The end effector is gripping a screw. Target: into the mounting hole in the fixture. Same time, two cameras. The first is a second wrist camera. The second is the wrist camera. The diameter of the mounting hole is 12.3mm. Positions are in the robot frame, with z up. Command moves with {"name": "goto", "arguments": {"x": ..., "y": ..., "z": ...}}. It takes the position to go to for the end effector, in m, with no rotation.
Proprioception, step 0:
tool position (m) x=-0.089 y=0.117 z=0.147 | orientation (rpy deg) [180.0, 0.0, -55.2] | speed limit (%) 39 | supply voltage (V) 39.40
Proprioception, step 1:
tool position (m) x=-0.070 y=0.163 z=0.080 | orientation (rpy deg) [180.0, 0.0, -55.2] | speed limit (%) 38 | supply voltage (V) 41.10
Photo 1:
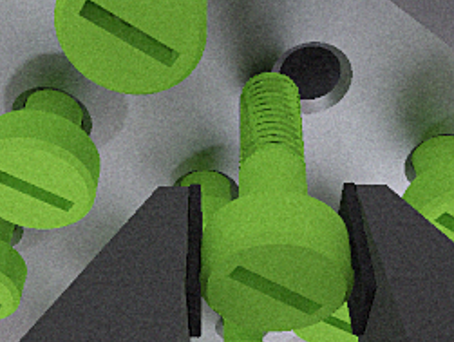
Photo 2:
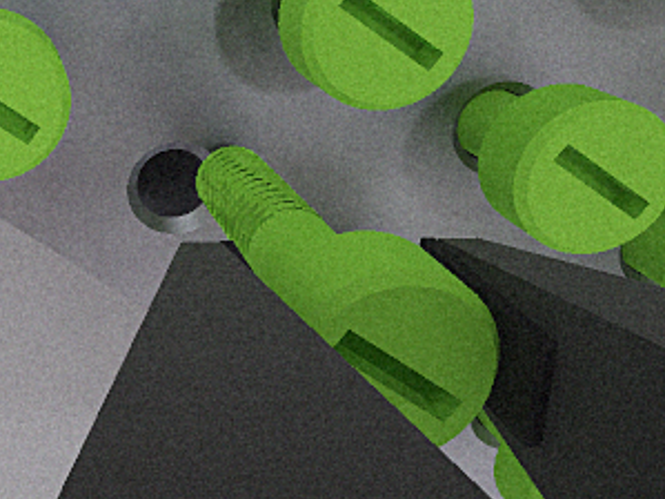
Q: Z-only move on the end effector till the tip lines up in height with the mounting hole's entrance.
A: {"name": "goto", "arguments": {"x": -0.070, "y": 0.163, "z": 0.078}}
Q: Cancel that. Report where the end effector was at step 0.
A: x=-0.089 y=0.117 z=0.147
